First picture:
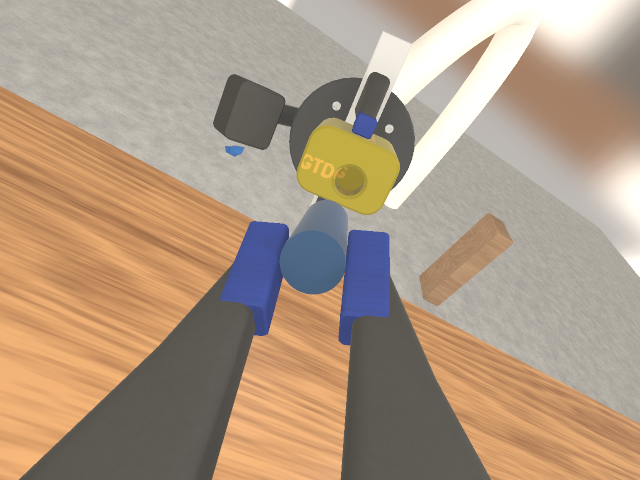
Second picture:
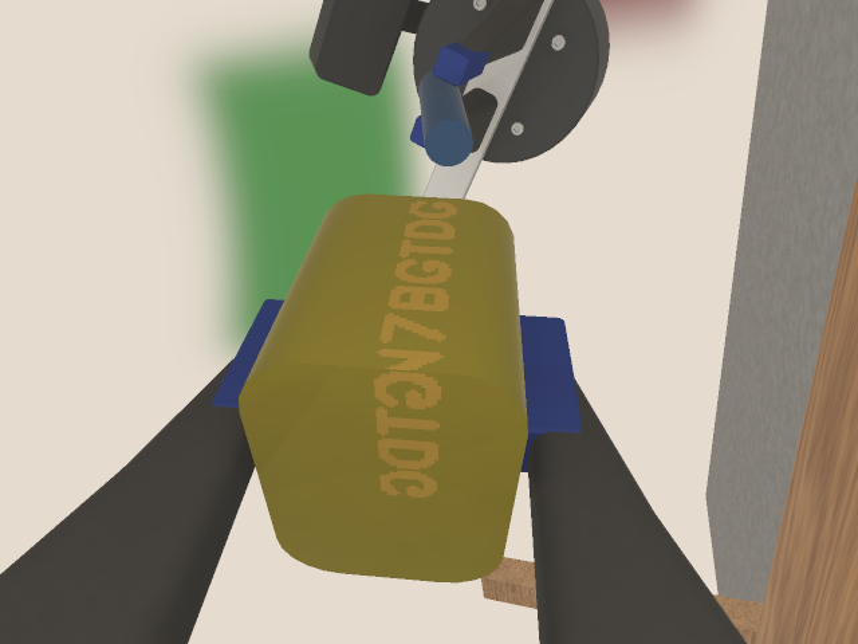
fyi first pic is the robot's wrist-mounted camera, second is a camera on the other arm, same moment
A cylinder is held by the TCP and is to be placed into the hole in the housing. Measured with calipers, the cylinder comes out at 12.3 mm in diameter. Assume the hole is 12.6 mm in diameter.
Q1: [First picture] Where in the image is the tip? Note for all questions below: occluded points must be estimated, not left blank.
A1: [326, 221]
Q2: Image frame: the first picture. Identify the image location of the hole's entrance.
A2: [349, 182]
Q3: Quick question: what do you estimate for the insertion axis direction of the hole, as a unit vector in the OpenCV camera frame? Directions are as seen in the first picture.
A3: [0.10, -0.36, 0.93]
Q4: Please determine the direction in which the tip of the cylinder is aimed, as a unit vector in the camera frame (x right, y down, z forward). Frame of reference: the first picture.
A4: [0.08, -0.23, 0.97]
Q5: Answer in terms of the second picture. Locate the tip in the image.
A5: [448, 143]
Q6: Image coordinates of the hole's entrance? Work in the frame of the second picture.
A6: [437, 317]
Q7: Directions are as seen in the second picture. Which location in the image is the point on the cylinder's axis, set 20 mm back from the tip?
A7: [443, 114]
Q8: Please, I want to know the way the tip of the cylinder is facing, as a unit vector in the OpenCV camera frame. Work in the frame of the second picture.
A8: [0.05, 0.66, -0.75]
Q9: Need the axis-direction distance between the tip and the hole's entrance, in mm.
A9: 63.4
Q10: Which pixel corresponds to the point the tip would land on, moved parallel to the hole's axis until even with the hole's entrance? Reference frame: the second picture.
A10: [428, 290]
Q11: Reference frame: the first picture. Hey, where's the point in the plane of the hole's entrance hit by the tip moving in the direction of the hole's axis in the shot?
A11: [338, 173]
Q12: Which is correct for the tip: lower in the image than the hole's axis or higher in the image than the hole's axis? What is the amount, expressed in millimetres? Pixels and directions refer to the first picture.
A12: 3.6 mm higher
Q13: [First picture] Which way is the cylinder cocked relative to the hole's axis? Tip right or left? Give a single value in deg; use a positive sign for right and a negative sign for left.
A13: -1
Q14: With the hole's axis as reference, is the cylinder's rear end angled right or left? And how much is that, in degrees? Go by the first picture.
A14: 1° right
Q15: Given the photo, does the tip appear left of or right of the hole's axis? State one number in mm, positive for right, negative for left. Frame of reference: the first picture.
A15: -4.5
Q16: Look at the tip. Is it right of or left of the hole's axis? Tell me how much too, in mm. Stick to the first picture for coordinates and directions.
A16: 4.5 mm left
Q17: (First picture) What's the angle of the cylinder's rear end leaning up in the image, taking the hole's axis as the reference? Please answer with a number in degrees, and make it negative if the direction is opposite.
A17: 8
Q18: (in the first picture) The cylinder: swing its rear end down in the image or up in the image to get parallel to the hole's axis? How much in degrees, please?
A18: 8° down
